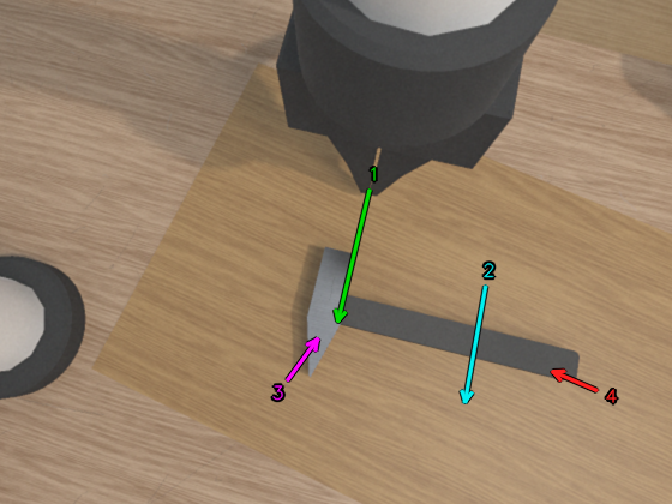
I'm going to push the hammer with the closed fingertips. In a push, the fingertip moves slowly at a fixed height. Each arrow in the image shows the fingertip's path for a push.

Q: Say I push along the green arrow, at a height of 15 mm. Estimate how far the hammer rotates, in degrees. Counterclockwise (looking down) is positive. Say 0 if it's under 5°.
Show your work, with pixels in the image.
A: The push goes from [369, 190] to [338, 320].
In the image, it goes mostly down.
The center of mass is at [342, 305].
The push's line passes through the center of mass.
Pushing down, through the center of mass, slides it with almost no turn.
Answer: 0
